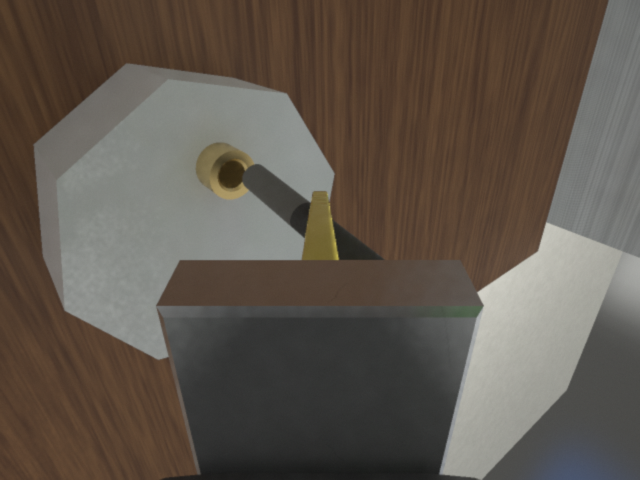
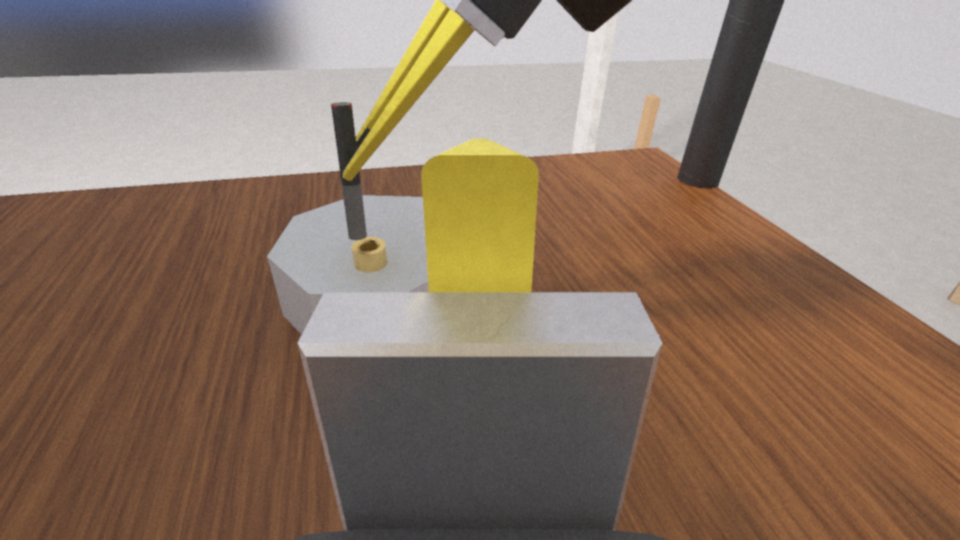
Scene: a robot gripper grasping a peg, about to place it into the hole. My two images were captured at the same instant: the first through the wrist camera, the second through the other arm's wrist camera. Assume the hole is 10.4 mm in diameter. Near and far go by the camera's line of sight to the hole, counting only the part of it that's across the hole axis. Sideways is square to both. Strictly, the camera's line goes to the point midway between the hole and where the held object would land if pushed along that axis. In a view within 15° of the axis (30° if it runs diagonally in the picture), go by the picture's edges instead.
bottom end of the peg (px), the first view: (254, 176)
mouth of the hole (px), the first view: (233, 175)
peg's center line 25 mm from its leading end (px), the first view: (294, 209)
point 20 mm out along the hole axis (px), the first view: (262, 193)
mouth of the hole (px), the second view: (368, 245)
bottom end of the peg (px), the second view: (357, 236)
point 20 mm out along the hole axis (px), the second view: (364, 213)
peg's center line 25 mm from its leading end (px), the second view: (352, 191)
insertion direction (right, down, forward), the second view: [-0.03, 0.82, 0.58]
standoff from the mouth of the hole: 6.3 mm
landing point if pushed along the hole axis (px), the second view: (359, 246)
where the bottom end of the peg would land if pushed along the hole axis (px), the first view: (245, 171)

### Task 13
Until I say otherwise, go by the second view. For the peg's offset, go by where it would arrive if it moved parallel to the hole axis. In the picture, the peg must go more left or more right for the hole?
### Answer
More right

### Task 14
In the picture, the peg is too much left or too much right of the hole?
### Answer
Too much left

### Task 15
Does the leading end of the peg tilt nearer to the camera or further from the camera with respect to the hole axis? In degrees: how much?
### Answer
nearer, 7°

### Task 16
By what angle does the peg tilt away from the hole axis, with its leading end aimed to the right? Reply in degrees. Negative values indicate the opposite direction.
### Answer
-1

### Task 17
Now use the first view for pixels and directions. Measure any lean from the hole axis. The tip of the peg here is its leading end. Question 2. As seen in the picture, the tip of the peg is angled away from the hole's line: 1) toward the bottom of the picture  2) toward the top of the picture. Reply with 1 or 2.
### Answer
2

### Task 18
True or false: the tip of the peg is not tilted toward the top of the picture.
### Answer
False
